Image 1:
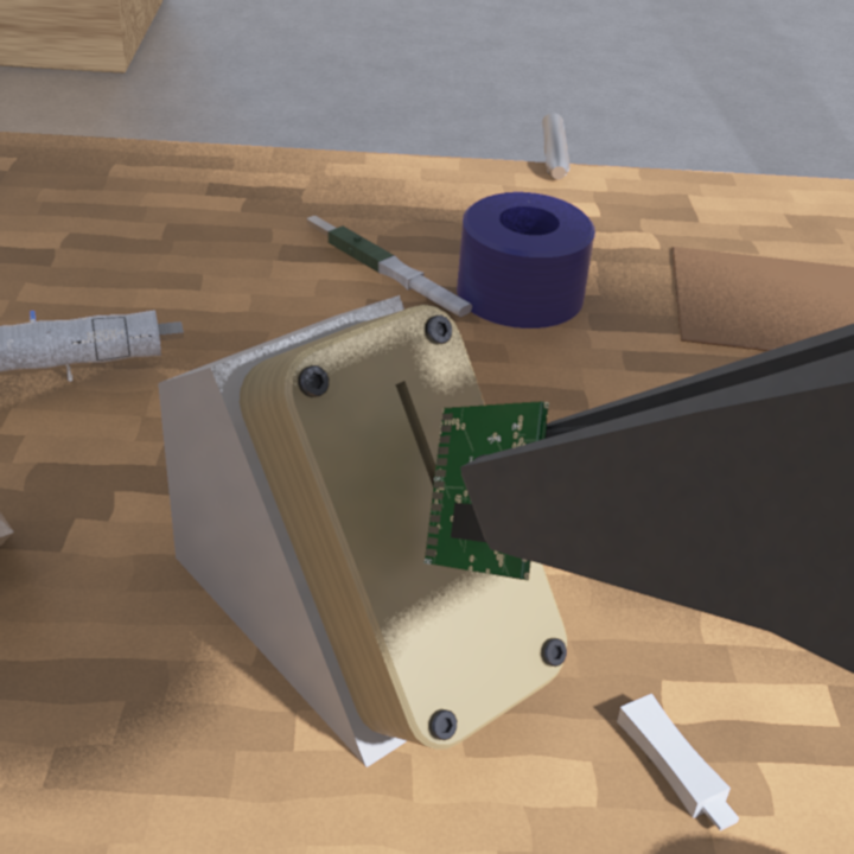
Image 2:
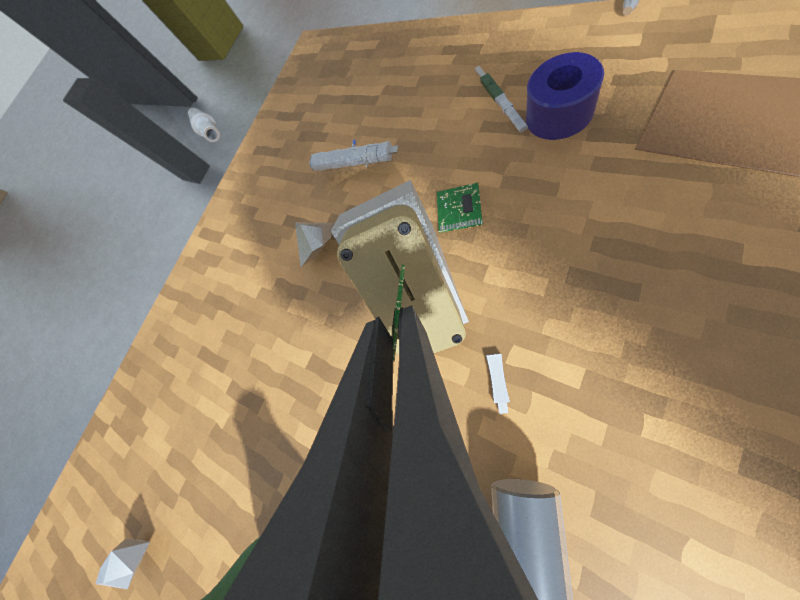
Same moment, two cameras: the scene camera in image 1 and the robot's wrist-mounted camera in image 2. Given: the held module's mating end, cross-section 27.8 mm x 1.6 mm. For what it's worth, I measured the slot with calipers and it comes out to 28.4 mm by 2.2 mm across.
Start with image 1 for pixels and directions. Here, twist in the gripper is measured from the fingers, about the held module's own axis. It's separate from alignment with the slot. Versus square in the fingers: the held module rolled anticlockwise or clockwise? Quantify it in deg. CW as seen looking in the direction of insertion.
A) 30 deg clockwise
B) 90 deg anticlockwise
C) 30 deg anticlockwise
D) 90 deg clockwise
A
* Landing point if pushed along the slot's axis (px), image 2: (400, 287)
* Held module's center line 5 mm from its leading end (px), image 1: (450, 486)
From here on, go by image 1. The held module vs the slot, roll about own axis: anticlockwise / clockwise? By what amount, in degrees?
30 deg clockwise
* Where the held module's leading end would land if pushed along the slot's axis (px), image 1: (426, 486)
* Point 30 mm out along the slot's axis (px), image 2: (400, 314)
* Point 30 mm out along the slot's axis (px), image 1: (530, 445)
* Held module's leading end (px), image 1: (436, 485)
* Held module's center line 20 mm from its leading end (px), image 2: (397, 318)
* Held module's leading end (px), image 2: (400, 290)
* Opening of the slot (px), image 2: (400, 276)
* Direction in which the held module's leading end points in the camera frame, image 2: [0.07, -0.58, 0.81]
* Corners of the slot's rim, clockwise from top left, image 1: (395, 384), (404, 380), (458, 525), (448, 530)
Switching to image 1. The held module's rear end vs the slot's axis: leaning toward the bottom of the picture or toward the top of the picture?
Down
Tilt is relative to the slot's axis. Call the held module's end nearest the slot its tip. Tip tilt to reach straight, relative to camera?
5° toward the camera.
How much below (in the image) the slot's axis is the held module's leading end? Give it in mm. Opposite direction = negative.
5.4
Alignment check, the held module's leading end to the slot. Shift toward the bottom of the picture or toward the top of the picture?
Up
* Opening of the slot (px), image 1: (426, 456)
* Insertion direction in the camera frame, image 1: [-0.55, 0.07, 0.83]
